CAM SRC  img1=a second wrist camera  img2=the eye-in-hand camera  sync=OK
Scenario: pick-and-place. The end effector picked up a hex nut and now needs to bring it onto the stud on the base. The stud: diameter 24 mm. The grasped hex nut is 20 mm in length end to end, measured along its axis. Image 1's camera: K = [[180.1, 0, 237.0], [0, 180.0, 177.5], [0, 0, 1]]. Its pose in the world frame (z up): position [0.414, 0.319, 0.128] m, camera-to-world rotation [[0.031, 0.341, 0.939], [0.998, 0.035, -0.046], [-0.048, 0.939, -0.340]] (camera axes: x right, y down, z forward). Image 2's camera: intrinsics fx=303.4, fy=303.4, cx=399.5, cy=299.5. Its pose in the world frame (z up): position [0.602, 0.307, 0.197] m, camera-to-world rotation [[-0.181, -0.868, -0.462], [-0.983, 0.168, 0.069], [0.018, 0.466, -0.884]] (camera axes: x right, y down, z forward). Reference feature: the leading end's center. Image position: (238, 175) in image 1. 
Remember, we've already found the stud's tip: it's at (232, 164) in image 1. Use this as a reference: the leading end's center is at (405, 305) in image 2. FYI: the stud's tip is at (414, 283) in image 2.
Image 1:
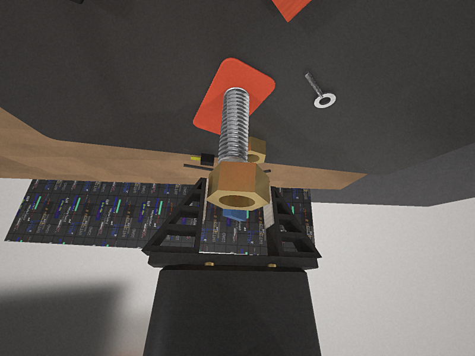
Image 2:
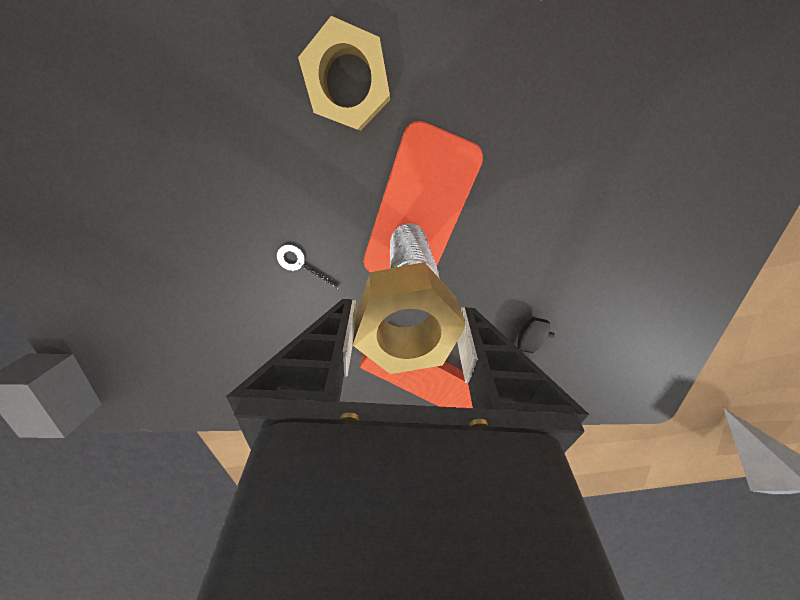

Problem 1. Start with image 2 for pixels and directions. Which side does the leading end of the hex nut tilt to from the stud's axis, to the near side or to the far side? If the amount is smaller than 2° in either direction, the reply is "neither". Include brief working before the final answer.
If it were straight, the hex nut would be seen about 29° from end-on
It's seen about 35° from end-on
Its tail end leans 35 - 29 = 6° to the far side, so its leading end points to the near side
Answer: near side

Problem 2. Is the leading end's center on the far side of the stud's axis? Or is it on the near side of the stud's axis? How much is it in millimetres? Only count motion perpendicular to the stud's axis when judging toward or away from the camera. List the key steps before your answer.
Image 2: leading end at (405, 305), stud at (414, 283)
Image 1: leading end at (238, 175), stud at (232, 164)
Let g be the gap along the axis, d the offset away from image 2's camera, and s the offset to the right in image 2
s ≈ -5.4 mm
In image 2 it looks 8.7 mm out along the axis: 0.42 g + 0.91 d + 0.04 s = 8.7
In image 1 it looks 7.6 mm out along the axis: 0.91 g - 0.41 d = 7.6
Solving: g = 10.6 mm, d = 4.9 mm
Answer: far side, 4.9 mm
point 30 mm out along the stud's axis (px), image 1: (230, 202)
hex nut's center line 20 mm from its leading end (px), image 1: (236, 201)
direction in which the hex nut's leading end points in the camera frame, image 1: [0.07, -0.90, 0.44]
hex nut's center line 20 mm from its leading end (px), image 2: (408, 334)
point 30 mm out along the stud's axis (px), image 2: (419, 317)
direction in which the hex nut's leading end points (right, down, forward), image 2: [-0.06, -0.55, 0.83]
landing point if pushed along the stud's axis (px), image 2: (404, 294)
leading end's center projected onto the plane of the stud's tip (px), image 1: (239, 162)

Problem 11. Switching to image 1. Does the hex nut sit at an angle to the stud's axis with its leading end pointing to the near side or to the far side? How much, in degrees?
far side, 6°

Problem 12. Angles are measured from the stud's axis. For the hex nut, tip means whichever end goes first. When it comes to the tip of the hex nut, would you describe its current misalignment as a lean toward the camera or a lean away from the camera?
Away

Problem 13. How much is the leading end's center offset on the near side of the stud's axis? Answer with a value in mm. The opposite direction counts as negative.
4.9

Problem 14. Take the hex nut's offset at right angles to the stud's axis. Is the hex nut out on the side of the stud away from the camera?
No
